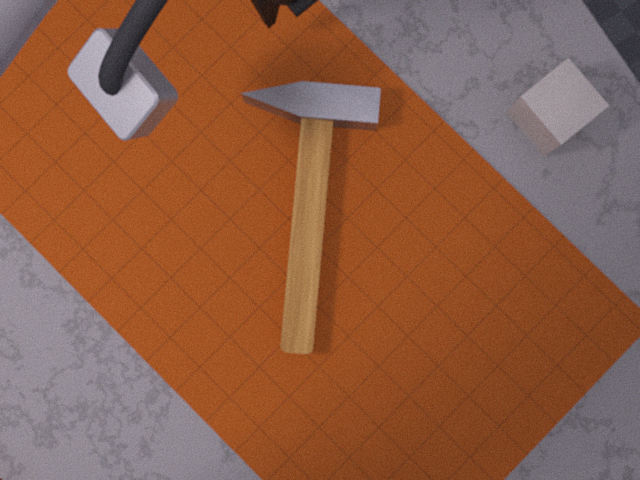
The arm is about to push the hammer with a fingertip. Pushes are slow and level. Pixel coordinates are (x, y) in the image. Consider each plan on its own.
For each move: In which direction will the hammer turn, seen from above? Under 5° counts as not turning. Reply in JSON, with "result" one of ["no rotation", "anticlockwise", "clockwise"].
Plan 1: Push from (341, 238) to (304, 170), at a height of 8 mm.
{"result": "clockwise"}
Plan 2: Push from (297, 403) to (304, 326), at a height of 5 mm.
{"result": "no rotation"}
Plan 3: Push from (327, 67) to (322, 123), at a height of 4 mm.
{"result": "no rotation"}
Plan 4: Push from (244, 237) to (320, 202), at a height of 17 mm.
{"result": "anticlockwise"}
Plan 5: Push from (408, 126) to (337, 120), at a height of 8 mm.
{"result": "no rotation"}
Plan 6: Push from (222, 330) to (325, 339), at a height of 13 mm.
{"result": "anticlockwise"}
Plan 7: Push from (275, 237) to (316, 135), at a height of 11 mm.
{"result": "anticlockwise"}
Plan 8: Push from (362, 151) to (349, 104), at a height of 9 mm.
{"result": "anticlockwise"}
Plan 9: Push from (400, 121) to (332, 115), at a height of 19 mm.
{"result": "no rotation"}
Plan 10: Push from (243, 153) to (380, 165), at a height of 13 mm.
{"result": "anticlockwise"}
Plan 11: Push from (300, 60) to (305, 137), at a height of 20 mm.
{"result": "anticlockwise"}
